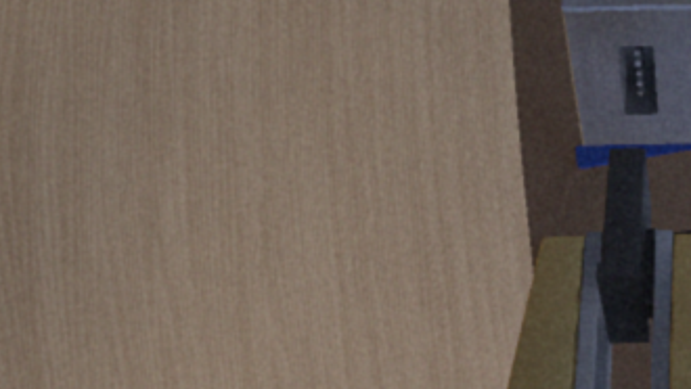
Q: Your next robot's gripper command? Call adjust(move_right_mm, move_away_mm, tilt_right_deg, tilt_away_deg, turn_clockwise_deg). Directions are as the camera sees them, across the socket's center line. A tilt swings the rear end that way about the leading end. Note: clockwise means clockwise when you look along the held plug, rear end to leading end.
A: adjust(0.0, 0.0, 0, 0, 0)
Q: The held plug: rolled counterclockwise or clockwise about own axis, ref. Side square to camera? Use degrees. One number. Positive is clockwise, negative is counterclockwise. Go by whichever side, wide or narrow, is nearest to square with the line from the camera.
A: -7
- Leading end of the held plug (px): (631, 179)
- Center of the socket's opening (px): (638, 81)
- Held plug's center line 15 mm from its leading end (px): (625, 277)
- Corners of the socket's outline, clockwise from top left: (616, 46), (653, 45), (658, 114), (623, 115)
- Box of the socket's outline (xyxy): [616, 45, 658, 115]
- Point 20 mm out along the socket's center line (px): (630, 193)
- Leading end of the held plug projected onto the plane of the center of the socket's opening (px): (638, 81)
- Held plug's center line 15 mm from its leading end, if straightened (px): (625, 277)
